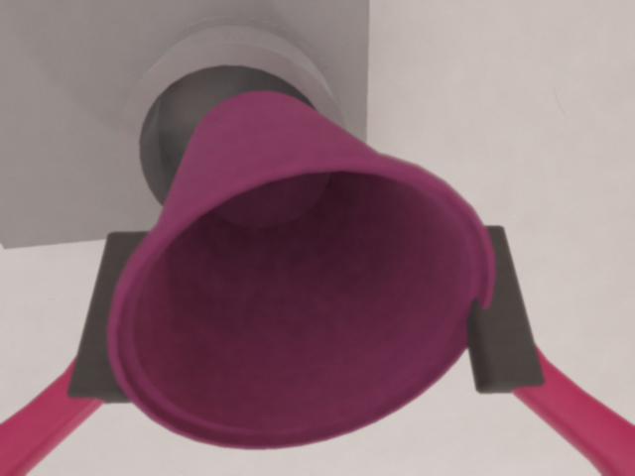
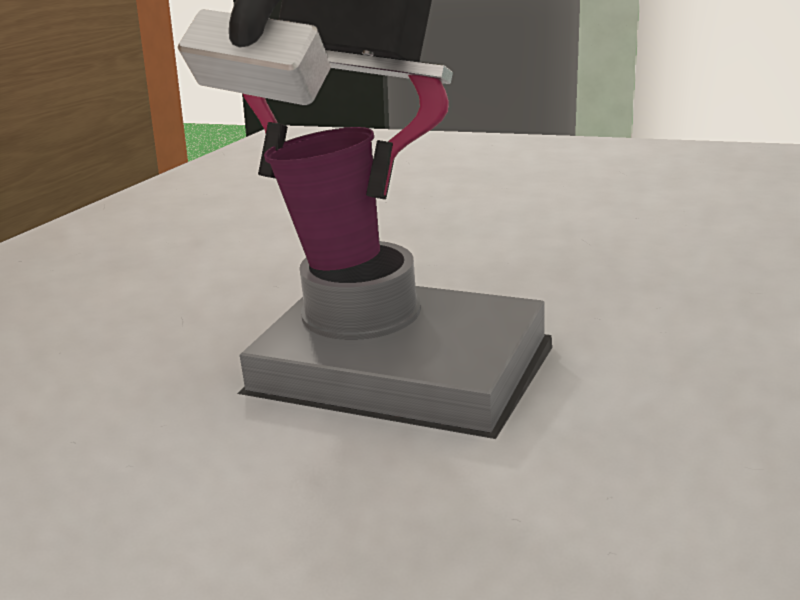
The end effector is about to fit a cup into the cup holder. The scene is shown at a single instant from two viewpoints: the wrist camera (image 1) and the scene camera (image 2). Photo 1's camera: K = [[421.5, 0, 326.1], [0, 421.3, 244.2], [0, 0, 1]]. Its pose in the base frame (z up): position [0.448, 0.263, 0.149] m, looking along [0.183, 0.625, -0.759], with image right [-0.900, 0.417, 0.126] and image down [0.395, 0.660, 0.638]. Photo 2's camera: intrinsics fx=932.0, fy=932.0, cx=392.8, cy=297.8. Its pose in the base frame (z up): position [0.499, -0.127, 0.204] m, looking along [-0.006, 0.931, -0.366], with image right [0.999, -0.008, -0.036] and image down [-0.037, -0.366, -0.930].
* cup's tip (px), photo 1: x=263, y=166
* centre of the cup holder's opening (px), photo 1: x=239, y=165
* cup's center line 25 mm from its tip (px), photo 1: x=280, y=218
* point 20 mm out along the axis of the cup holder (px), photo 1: x=235, y=204
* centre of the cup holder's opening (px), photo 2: x=356, y=262
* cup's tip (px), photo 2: x=344, y=255
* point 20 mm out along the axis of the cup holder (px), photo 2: x=353, y=224
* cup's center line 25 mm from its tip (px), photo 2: x=333, y=208
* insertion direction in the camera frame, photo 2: [0.07, 0.90, 0.44]
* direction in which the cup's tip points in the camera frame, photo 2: [0.19, 0.91, 0.38]
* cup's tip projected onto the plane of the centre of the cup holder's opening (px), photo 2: x=344, y=261
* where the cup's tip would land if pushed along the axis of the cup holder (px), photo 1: x=263, y=161
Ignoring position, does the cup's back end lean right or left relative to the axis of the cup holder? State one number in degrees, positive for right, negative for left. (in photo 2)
-7
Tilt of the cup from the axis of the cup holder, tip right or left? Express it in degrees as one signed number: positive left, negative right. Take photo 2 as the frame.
-7
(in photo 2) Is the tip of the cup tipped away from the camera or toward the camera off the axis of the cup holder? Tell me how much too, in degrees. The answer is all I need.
toward, 4°
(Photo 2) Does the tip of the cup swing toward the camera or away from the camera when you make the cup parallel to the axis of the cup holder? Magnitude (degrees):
away, 4°
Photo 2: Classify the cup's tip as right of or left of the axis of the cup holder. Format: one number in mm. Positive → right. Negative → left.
-6
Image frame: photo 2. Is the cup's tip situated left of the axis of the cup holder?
yes
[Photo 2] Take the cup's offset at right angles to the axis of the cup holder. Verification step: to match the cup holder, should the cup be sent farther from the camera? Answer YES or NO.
NO
